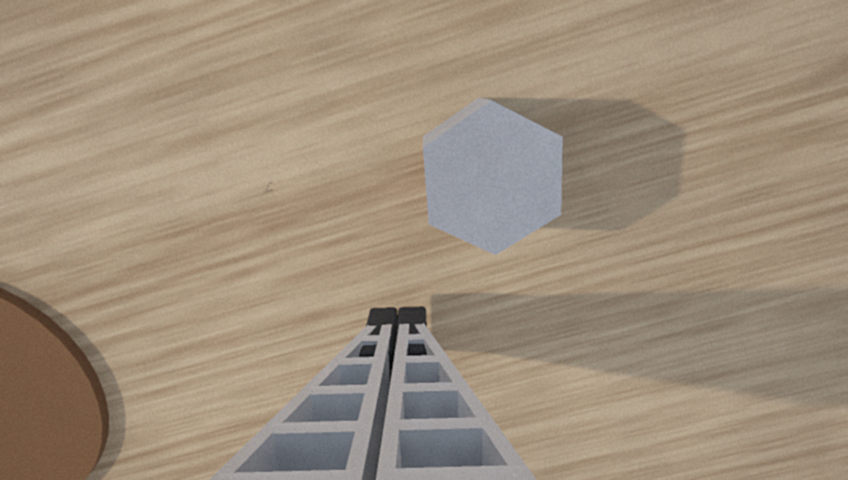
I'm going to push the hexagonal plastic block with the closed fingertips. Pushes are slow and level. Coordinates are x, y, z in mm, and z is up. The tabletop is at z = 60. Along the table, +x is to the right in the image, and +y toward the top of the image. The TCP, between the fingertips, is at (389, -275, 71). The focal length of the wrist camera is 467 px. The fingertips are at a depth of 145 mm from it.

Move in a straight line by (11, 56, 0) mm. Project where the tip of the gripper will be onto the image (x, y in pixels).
(434, 154)

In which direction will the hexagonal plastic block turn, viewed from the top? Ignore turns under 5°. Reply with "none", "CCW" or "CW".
CW

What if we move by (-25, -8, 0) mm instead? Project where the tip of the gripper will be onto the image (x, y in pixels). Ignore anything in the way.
(320, 358)

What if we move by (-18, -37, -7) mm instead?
(349, 419)

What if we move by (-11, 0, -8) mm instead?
(367, 324)

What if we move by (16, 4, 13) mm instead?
(453, 349)

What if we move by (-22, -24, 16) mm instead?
(324, 435)

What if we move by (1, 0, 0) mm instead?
(401, 336)
